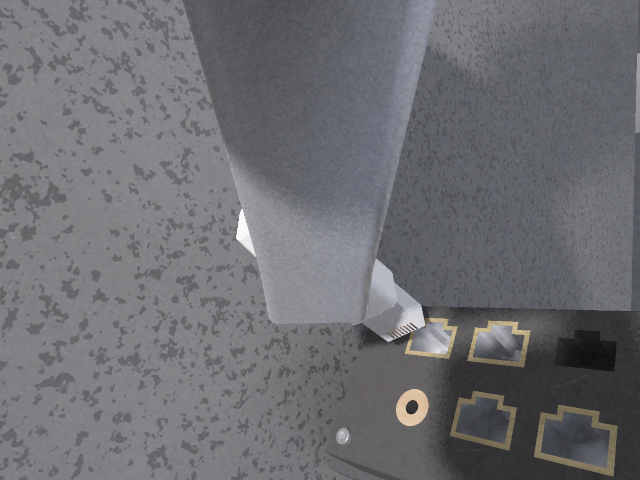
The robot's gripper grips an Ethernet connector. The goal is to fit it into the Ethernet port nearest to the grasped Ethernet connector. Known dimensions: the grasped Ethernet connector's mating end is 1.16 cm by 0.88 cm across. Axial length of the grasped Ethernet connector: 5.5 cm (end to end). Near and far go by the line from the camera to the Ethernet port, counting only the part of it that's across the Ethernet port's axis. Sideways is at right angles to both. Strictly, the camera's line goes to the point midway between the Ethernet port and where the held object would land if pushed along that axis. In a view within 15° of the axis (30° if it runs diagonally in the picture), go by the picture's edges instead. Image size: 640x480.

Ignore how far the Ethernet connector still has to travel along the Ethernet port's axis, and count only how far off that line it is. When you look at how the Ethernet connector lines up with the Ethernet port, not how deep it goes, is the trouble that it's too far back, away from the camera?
Yes

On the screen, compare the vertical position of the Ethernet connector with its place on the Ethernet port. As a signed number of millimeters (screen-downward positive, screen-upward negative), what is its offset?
+1 mm

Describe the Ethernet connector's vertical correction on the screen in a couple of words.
Move it up

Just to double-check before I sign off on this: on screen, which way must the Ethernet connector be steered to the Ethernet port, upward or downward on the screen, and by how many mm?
Upward, 1 mm

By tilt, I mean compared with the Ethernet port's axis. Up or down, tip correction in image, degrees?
Down 2°

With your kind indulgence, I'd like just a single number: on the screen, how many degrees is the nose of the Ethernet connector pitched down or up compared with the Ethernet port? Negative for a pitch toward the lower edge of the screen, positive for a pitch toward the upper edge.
+2°

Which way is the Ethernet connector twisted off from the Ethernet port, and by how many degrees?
Counterclockwise, 27°

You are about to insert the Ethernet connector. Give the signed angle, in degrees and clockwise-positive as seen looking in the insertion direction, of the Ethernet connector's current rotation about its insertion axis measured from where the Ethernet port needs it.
-27°
